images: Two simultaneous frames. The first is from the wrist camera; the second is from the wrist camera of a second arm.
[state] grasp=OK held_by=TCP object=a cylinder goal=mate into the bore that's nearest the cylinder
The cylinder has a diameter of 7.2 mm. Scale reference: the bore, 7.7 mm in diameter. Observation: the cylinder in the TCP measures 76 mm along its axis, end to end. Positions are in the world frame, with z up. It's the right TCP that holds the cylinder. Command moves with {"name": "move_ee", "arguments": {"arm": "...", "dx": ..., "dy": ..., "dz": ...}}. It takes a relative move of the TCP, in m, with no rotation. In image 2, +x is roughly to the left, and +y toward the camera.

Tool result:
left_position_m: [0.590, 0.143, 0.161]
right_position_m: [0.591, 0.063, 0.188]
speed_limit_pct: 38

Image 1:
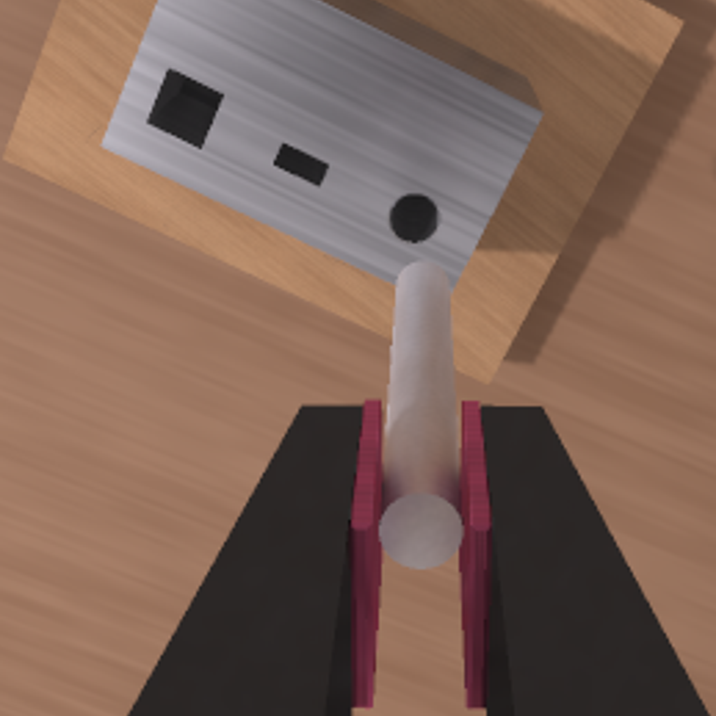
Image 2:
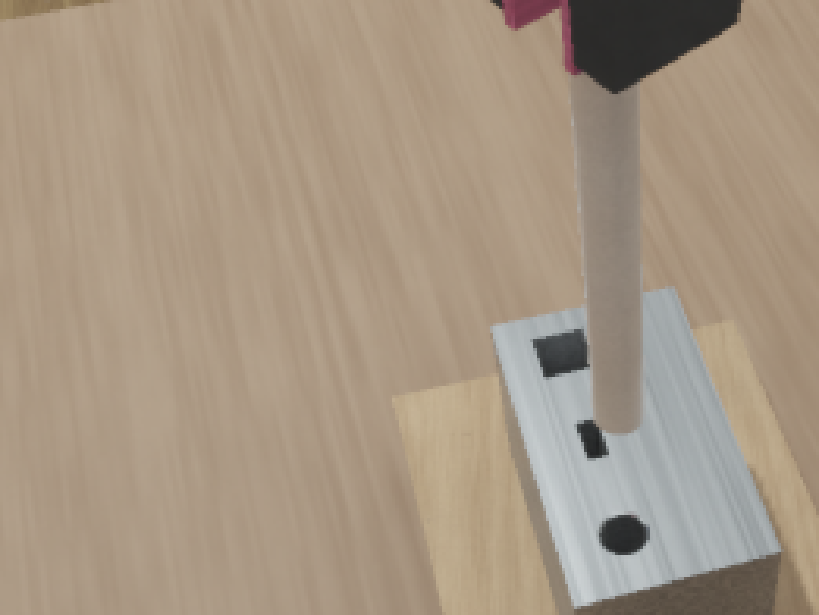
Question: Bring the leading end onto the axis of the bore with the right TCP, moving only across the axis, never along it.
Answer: {"name": "move_ee", "arguments": {"arm": "right", "dx": 0.000, "dy": -0.002, "dz": 0.000}}
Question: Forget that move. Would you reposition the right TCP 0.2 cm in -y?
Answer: {"name": "move_ee", "arguments": {"arm": "right", "dx": 0.000, "dy": -0.002, "dz": 0.000}}
